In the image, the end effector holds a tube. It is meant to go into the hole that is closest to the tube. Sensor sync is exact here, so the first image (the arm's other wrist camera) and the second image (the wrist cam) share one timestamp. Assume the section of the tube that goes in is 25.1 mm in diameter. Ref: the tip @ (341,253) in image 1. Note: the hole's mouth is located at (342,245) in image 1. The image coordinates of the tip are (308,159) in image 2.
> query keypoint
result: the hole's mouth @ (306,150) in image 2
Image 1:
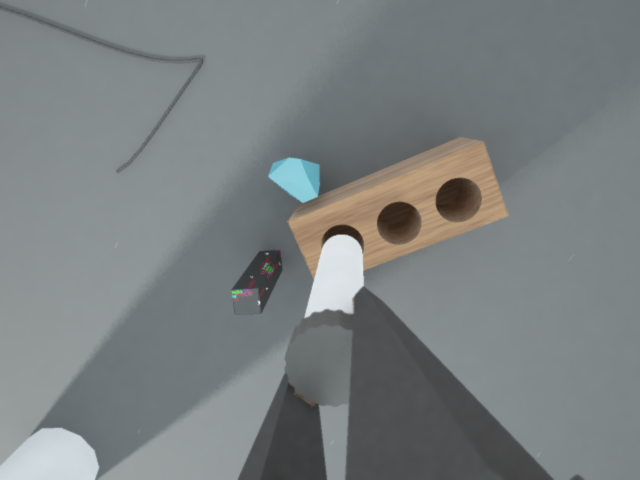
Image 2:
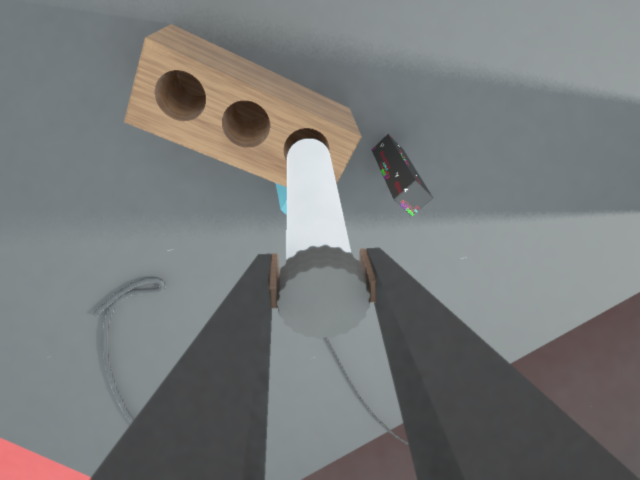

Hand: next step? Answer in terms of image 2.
It's lined up and straight, so slide it straight in.
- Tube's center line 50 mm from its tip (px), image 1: (338,282)
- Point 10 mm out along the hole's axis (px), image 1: (342,249)
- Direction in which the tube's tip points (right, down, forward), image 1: [0.08, -0.27, 0.96]
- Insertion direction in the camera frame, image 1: [0.08, -0.27, 0.96]
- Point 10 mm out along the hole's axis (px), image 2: (307,156)
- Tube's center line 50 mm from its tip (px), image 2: (312,197)
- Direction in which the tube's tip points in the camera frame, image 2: [-0.06, -0.53, 0.84]
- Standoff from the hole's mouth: 15.4 mm
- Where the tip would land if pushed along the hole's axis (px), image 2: (307,149)
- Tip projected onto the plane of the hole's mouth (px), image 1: (342,246)
